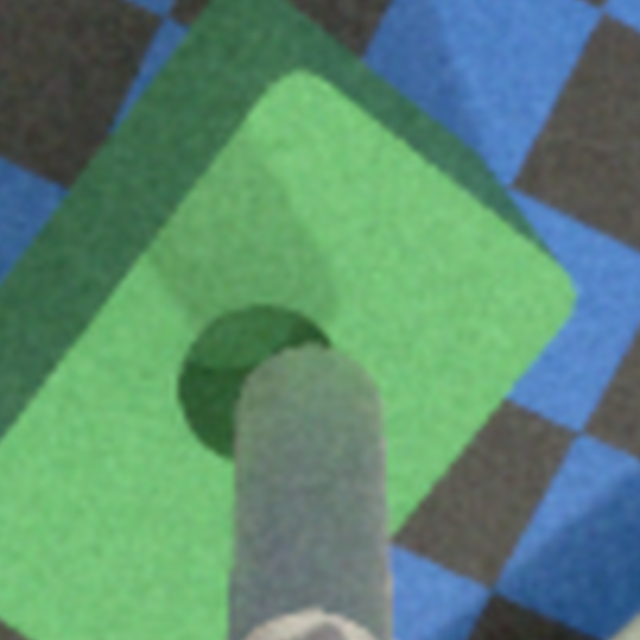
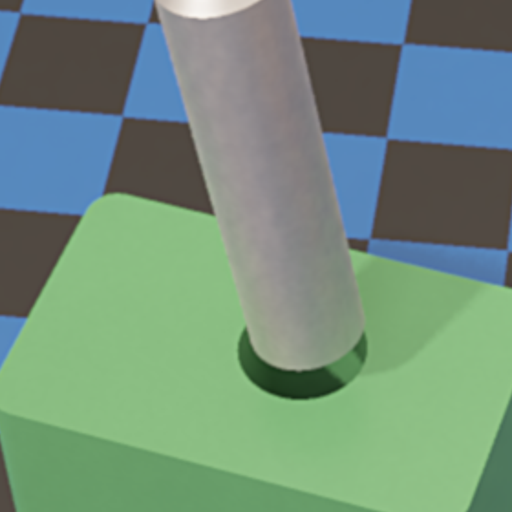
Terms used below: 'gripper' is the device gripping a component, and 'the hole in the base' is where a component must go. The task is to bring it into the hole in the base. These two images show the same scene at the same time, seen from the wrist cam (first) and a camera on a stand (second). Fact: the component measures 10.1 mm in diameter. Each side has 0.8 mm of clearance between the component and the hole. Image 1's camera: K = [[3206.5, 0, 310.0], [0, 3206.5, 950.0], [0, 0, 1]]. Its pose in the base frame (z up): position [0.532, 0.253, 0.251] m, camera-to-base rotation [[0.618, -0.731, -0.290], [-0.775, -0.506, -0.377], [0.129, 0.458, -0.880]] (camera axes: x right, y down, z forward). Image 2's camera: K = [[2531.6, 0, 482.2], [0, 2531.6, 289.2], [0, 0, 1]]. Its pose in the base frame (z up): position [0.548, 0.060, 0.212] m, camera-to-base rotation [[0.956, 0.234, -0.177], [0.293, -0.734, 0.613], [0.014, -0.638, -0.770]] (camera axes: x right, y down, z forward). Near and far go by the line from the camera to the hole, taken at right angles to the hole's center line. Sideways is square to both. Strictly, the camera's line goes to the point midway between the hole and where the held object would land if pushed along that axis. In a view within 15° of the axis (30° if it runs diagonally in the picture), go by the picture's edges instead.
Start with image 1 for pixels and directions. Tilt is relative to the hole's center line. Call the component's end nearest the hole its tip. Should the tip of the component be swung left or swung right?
It should be swung left.

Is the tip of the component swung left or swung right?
It's swung right.

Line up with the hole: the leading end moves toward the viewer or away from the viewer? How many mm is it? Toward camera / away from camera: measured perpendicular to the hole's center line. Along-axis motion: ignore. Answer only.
Toward, 1.1 mm

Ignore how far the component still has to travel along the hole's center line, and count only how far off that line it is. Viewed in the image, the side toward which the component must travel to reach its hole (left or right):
Left

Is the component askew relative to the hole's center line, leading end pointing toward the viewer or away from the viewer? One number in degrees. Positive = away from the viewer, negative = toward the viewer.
-3

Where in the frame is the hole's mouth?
(260, 385)

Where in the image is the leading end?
(310, 408)

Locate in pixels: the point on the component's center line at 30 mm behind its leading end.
(310, 608)

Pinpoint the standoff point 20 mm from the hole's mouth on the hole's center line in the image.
(295, 479)

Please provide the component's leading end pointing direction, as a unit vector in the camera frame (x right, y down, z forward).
[0.00, -0.55, 0.84]

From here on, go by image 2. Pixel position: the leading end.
(309, 334)

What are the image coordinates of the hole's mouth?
(302, 348)

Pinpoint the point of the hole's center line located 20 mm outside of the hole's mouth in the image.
(292, 200)

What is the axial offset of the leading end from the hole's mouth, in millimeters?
5.3 mm

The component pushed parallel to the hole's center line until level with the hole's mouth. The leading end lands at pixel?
(312, 372)

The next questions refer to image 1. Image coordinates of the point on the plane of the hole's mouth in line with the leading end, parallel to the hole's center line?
(300, 385)

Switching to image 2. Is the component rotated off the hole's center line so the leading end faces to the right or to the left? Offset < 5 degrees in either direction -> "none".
Right

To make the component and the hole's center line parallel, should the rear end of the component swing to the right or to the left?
Right
